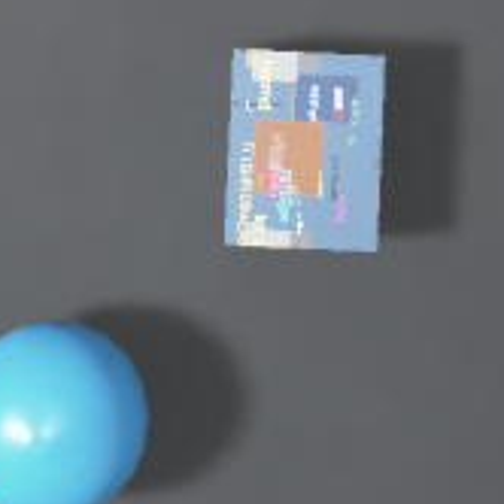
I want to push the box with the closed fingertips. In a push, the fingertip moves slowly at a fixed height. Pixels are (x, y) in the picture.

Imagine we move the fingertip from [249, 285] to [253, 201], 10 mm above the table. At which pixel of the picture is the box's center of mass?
[303, 146]

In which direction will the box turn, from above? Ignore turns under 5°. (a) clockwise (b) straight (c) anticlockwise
a
